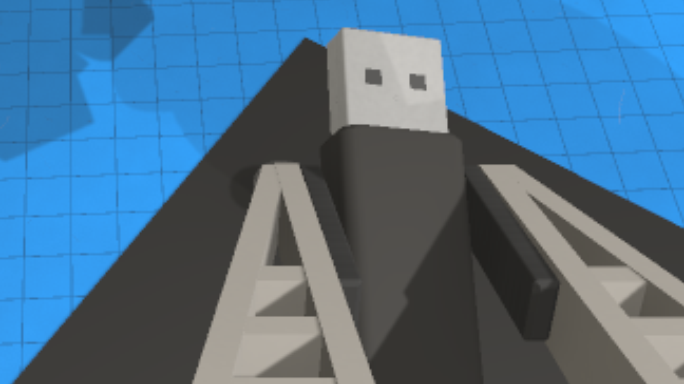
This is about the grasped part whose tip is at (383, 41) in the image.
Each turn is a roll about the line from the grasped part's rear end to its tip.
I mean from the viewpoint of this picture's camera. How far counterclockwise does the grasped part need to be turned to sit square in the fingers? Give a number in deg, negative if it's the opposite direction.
14
